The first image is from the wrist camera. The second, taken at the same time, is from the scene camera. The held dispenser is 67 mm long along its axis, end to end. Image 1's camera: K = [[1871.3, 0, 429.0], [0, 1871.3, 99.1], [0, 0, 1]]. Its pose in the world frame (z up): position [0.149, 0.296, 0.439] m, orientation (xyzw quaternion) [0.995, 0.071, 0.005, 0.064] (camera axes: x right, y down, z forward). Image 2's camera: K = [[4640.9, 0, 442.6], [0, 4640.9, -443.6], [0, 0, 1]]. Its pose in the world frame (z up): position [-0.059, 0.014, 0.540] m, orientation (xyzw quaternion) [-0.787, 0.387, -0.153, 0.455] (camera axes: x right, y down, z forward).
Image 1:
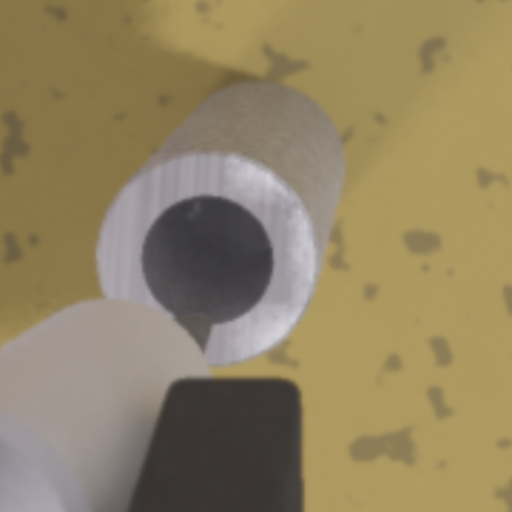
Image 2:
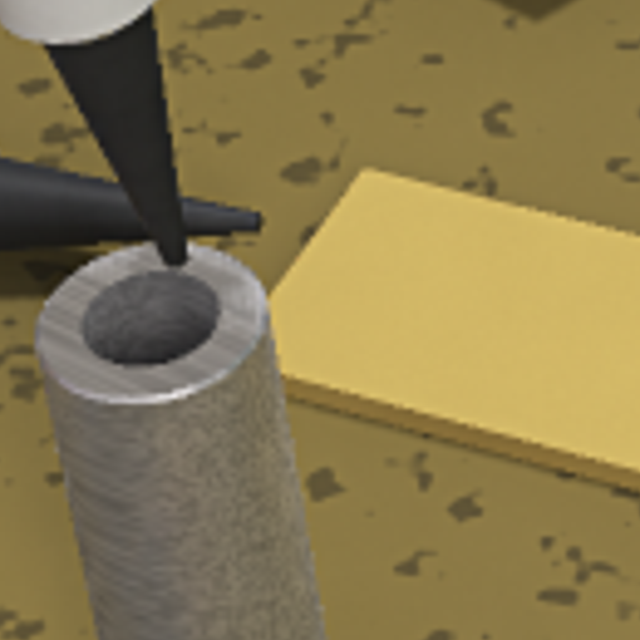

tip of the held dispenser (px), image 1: (200,325)
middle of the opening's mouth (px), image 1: (207,260)
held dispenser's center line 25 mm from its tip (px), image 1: (134,384)
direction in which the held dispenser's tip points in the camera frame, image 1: [0.08, -0.06, 1.00]
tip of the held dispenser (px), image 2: (176,260)
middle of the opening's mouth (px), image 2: (150,318)
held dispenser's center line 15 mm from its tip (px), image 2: (133,131)
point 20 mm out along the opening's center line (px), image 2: (116,142)
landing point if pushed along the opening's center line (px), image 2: (190,330)
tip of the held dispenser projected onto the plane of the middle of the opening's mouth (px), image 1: (211,303)

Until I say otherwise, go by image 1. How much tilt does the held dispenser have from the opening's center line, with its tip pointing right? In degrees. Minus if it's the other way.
4

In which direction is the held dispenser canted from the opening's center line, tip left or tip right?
right

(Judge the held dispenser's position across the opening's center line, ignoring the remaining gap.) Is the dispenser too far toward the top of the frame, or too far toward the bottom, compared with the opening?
Too far toward the bottom

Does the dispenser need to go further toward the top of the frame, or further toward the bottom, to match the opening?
Further toward the top

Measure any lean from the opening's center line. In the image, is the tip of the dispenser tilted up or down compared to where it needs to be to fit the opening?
down

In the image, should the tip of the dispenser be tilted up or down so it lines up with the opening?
up

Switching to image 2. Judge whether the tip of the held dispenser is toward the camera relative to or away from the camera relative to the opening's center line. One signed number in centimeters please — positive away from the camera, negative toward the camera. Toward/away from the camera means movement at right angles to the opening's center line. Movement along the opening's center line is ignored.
-0.26
